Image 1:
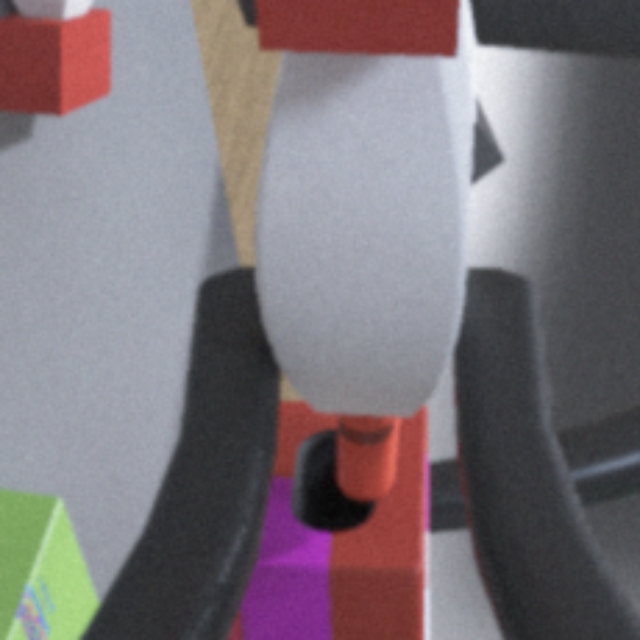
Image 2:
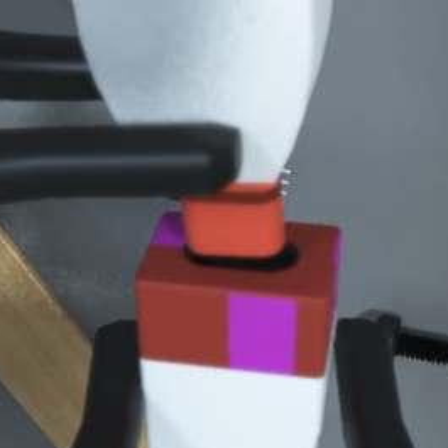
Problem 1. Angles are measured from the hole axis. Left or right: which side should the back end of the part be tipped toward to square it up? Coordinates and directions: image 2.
Right
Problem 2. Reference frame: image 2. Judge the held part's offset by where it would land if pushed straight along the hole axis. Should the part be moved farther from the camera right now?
Yes
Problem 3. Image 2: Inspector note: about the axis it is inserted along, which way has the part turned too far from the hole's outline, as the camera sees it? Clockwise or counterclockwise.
clockwise
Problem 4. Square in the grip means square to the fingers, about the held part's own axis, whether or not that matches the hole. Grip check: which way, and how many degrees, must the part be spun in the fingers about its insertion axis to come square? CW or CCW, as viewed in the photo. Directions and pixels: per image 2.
CCW 4°
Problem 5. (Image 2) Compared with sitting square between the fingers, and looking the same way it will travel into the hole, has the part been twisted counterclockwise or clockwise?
clockwise
